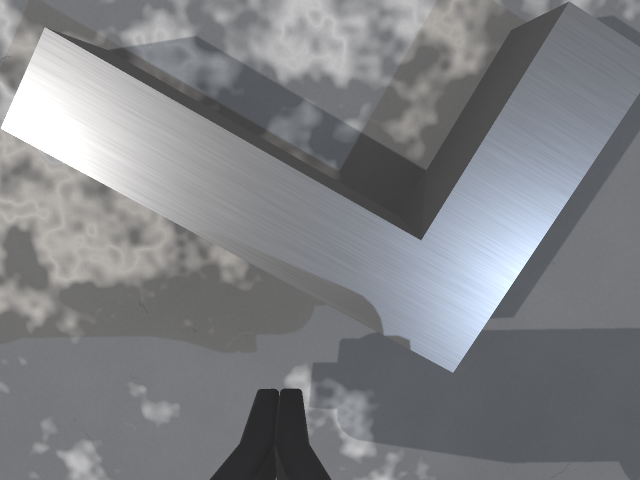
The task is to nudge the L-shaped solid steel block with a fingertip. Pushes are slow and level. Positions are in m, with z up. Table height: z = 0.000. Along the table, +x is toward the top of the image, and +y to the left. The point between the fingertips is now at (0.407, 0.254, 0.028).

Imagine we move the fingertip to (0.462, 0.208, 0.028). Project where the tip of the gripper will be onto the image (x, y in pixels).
(477, 188)

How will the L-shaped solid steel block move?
It slides, and turns counterclockwise by about 35° (seen from above).

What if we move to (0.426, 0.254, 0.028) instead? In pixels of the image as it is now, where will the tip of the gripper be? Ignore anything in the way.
(279, 337)

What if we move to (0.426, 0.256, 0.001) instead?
(276, 303)

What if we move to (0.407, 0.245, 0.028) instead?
(313, 410)
